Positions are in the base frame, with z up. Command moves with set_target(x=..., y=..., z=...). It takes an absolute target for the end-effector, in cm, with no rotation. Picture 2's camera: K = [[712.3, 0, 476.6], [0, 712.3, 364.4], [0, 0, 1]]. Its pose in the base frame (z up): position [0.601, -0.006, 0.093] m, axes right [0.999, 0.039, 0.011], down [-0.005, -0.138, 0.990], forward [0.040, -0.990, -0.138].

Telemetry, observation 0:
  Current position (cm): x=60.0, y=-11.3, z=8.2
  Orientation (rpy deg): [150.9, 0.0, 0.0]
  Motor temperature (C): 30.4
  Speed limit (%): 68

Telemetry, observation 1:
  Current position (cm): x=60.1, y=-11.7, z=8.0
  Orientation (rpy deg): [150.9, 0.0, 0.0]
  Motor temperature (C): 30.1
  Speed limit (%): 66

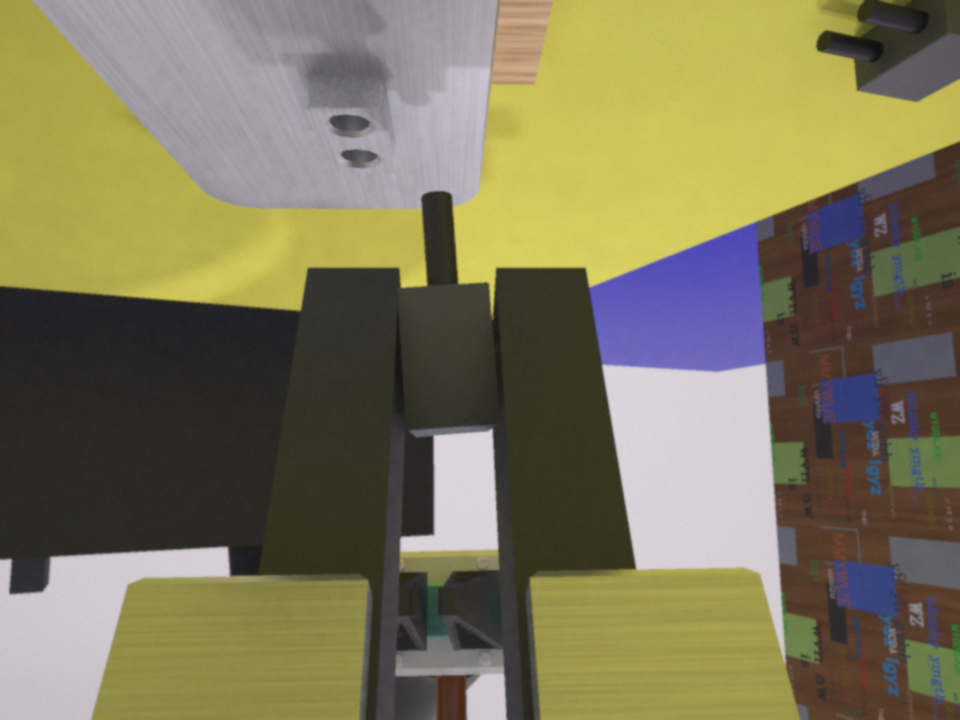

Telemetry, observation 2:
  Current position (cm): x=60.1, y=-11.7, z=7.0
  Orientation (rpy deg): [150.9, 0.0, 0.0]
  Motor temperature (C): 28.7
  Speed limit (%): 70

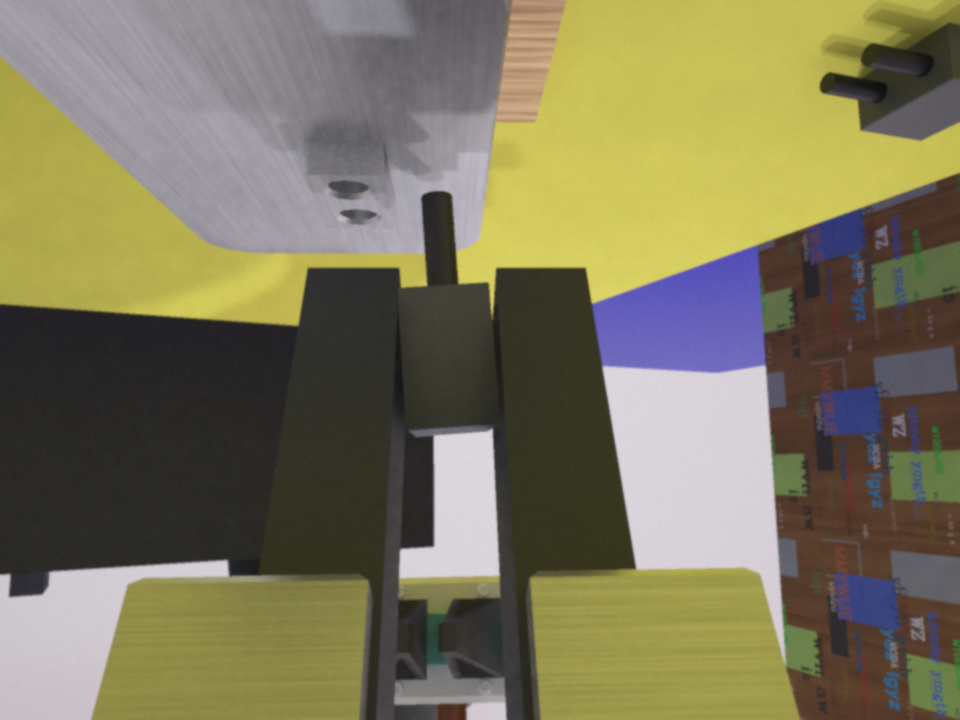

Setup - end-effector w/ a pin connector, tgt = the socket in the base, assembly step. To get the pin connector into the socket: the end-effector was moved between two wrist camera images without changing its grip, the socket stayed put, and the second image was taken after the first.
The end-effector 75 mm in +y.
set_target(x=60.1, y=-4.2, z=7.0)
